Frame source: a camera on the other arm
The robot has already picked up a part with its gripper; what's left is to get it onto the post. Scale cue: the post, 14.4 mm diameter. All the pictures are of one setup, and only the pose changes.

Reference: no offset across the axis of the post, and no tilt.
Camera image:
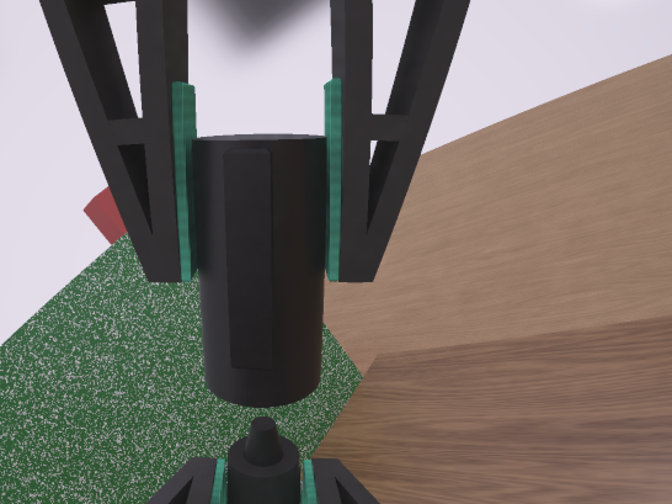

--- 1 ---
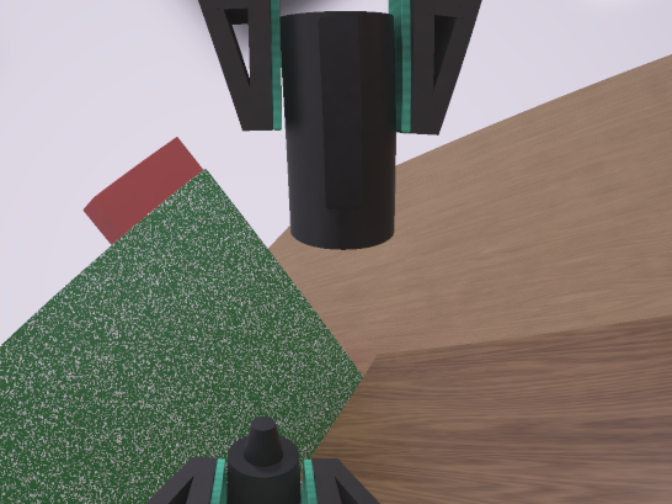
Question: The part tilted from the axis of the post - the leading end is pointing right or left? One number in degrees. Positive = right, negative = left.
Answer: 2
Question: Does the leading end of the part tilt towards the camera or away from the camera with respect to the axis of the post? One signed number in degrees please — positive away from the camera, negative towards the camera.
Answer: 6
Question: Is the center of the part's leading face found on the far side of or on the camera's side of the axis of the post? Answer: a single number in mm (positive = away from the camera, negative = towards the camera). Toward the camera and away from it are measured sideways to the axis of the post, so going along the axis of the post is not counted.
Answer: 18
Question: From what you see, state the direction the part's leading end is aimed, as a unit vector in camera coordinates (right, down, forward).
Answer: [0.07, 0.88, 0.46]
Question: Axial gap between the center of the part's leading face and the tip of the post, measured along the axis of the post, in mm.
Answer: 30 mm

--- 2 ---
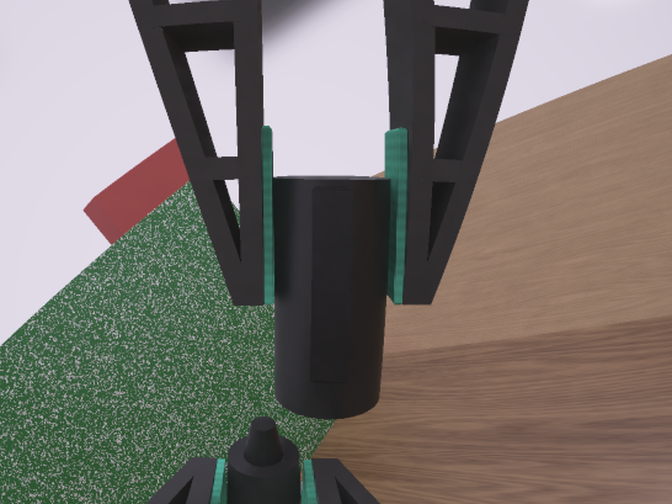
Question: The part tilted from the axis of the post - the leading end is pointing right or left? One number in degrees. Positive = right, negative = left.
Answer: 0
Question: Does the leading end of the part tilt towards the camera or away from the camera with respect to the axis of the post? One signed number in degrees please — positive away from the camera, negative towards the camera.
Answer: -5
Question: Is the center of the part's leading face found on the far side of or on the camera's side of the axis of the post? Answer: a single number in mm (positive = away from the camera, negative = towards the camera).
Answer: 6
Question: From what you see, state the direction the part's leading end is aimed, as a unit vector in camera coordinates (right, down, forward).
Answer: [0.02, 0.96, 0.28]
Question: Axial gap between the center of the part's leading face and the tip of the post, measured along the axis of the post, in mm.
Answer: 2 mm

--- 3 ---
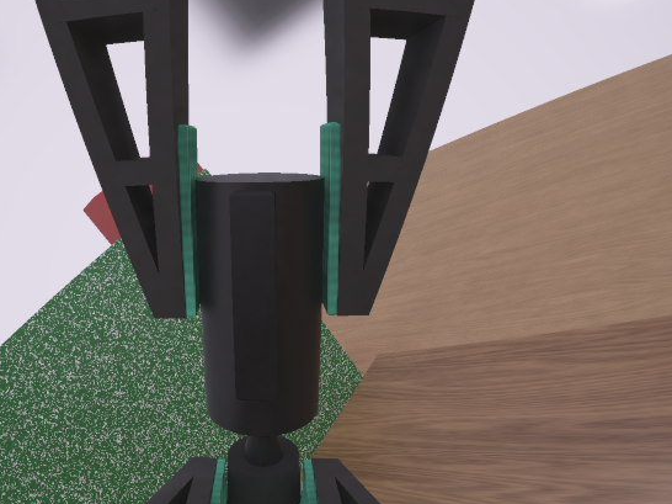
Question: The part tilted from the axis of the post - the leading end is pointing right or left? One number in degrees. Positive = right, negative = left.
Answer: 0
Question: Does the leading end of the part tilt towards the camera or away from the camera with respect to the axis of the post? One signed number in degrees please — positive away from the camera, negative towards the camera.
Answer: -3
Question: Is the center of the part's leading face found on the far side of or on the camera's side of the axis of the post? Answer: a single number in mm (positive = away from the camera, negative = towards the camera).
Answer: 0
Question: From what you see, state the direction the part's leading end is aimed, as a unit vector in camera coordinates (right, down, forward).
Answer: [0.02, 0.95, 0.32]
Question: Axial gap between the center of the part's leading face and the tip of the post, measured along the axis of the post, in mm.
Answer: 3 mm

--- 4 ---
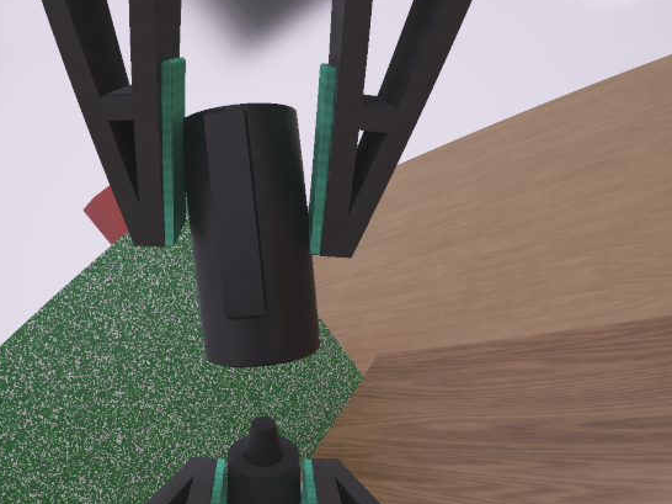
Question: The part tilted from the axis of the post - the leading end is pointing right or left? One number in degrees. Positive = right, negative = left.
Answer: 5
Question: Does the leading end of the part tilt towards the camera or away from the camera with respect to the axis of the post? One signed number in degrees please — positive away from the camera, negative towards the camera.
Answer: -13
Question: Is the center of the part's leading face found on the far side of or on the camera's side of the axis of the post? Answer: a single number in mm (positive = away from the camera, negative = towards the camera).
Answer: 2
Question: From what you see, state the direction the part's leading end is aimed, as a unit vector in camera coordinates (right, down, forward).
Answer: [0.11, 0.98, 0.14]
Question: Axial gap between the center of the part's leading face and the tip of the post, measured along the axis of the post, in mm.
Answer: 13 mm

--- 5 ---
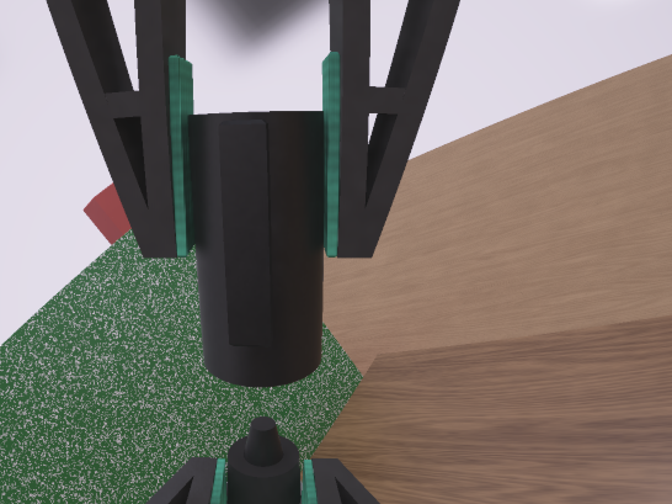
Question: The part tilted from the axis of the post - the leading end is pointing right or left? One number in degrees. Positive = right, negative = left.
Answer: 1
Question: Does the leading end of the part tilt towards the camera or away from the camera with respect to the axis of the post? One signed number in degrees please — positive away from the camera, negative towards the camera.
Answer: 0
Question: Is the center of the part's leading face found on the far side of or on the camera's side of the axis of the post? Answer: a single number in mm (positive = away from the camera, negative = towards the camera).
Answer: 0
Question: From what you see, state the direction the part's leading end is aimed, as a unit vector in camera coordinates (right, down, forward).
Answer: [0.03, 0.93, 0.37]
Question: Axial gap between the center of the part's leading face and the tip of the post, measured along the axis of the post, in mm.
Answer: 13 mm

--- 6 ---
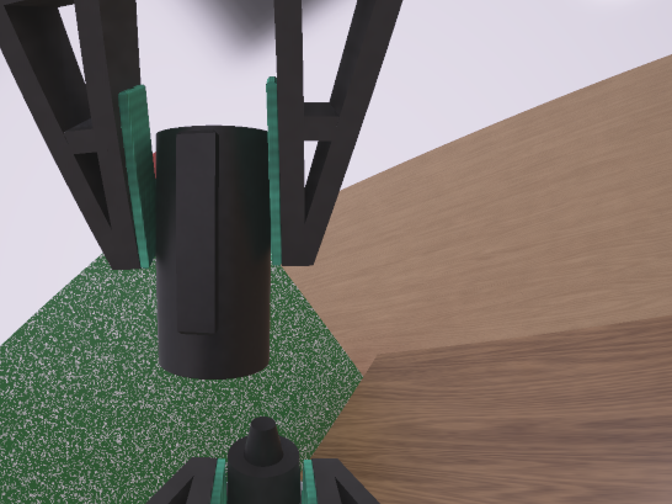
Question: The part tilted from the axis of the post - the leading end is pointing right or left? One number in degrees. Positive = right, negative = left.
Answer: -2
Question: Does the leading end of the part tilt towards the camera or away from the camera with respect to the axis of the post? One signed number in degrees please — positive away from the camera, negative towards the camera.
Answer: -11
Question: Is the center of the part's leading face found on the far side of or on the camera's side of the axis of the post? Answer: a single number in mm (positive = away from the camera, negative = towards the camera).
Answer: 5
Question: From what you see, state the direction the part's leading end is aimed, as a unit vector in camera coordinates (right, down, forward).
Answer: [-0.01, 0.98, 0.19]
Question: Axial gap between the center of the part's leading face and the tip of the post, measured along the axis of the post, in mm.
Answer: 10 mm
